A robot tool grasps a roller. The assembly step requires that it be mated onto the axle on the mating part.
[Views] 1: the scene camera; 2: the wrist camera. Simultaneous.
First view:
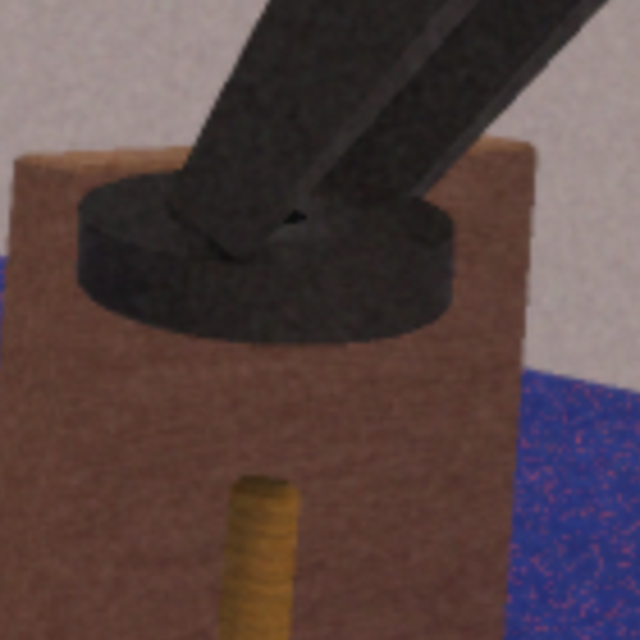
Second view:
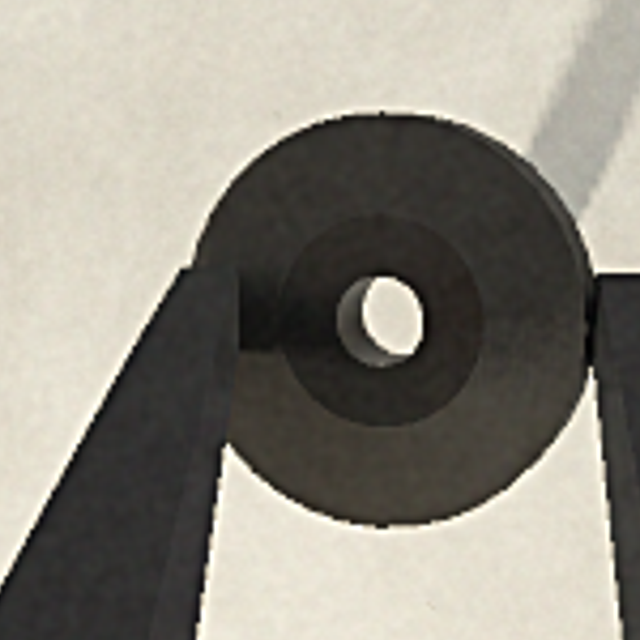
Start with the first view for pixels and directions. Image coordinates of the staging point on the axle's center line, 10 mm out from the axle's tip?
(271, 397)
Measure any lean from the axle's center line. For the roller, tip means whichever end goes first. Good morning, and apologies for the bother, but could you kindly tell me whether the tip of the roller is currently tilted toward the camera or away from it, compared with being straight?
Away
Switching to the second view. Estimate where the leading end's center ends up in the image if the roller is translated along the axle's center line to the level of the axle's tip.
(429, 290)
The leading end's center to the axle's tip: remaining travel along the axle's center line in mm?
23.3 mm
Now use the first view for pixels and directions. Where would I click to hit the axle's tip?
(265, 481)
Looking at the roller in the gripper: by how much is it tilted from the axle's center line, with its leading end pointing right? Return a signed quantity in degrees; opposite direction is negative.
+3
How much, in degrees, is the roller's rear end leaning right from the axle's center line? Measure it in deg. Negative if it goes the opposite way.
-3
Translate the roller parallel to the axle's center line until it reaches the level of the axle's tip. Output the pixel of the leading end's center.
(248, 488)
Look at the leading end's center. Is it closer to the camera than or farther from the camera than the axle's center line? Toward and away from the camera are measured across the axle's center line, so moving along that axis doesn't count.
closer
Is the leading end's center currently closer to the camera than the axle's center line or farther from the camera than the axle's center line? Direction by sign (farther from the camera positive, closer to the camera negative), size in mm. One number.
-5.5
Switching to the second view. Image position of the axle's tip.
(474, 293)
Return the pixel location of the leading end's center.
(403, 311)
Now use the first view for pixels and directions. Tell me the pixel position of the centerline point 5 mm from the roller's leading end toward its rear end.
(264, 249)
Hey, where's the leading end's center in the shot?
(263, 290)
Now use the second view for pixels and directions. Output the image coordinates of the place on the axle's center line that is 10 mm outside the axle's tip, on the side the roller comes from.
(466, 302)
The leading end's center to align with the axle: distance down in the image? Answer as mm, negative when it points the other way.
+0.4
